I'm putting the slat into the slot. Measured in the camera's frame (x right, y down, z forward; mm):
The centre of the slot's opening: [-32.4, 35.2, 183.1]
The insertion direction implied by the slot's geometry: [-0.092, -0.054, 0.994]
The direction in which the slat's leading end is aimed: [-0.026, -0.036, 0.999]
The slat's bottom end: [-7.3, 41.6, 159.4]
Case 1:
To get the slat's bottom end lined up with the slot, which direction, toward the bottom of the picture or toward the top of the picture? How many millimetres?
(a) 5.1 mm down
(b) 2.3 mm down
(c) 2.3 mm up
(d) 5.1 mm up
d

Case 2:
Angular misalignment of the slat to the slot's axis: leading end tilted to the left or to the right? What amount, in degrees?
Right, 4°

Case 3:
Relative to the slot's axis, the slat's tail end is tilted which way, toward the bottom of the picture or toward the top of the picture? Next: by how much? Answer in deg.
Up, 1°

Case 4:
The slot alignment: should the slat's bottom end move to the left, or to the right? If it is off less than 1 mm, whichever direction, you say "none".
Left
